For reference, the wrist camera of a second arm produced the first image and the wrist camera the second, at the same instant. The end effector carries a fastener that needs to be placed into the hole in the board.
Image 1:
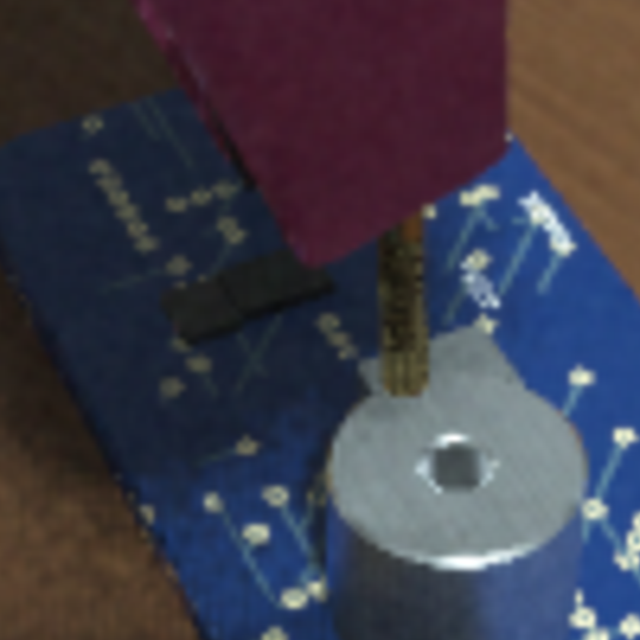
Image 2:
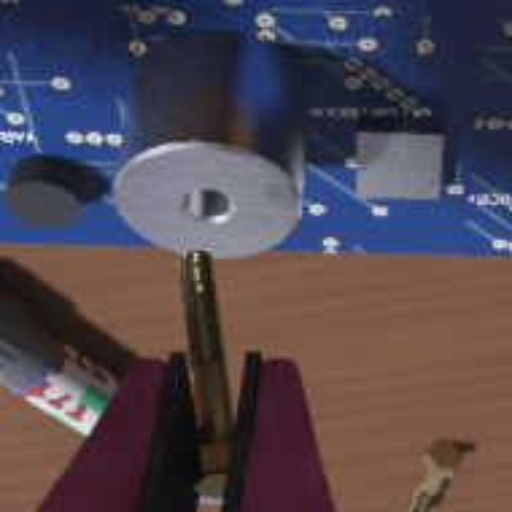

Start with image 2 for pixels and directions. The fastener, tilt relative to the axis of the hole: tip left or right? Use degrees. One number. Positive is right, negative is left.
-12
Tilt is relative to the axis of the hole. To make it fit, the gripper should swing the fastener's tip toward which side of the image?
Right
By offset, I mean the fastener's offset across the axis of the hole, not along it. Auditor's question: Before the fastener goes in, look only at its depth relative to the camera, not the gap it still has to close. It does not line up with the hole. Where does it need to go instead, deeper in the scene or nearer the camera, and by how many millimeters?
Deeper in the scene, 3.7 mm
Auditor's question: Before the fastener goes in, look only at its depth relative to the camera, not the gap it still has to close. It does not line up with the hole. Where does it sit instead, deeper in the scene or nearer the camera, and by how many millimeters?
Nearer the camera, 3.7 mm
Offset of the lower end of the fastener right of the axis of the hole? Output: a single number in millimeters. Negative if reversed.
-0.5
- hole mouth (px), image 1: (456, 462)
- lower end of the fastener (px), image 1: (405, 385)
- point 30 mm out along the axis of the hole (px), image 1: (469, 92)
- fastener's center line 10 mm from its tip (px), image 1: (401, 244)
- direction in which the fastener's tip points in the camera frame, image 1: [0.05, 0.76, 0.65]
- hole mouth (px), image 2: (207, 206)
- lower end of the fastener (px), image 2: (195, 259)
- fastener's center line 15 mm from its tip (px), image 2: (214, 416)
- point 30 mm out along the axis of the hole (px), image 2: (169, 509)
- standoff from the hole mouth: 8.5 mm
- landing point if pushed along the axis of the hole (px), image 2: (205, 181)
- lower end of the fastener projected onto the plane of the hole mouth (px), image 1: (404, 479)
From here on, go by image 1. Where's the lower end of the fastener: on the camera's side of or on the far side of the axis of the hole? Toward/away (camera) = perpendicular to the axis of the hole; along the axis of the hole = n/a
camera's side
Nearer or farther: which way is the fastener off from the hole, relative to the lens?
Nearer
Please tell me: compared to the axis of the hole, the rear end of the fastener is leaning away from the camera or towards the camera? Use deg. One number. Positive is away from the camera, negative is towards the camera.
12
